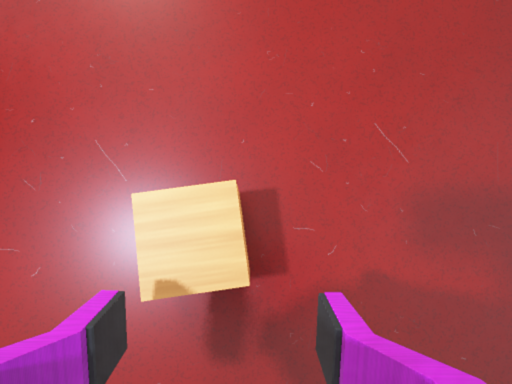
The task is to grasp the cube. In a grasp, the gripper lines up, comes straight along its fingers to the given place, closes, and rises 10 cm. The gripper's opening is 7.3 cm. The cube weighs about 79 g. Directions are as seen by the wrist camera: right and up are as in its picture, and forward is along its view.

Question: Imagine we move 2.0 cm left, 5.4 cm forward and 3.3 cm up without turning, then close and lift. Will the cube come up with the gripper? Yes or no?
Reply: Yes

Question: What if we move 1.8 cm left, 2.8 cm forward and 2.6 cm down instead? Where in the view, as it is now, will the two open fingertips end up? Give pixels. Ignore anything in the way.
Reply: [114, 349] and [268, 351]

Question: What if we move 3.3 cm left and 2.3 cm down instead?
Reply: [39, 380] and [230, 381]
